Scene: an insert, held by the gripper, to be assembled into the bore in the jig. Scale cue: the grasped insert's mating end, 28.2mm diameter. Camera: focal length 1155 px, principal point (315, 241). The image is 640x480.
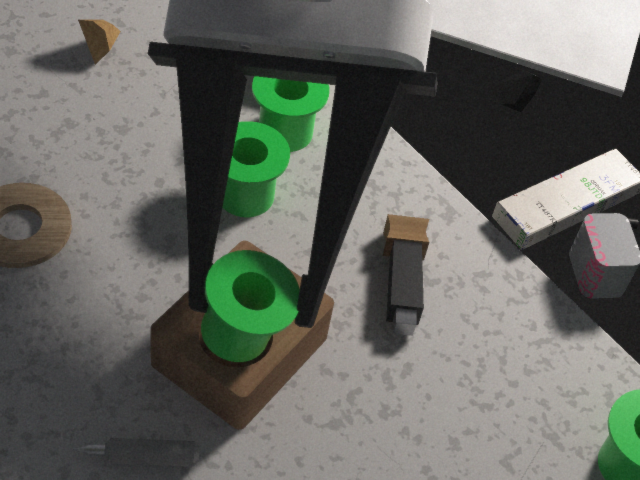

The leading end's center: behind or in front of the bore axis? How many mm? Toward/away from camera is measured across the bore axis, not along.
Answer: 3 mm in front
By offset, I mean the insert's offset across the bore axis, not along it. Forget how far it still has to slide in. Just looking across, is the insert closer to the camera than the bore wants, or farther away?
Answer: closer
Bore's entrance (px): (236, 335)
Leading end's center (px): (234, 331)
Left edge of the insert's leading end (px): (201, 325)
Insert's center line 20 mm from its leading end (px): (246, 306)
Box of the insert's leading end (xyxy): [200, 302, 267, 361]
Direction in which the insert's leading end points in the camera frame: [-0.29, 0.55, 0.78]
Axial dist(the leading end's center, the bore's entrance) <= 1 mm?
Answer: No
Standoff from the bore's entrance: 8 mm
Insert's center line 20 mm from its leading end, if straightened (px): (237, 303)
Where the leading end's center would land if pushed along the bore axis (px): (233, 342)
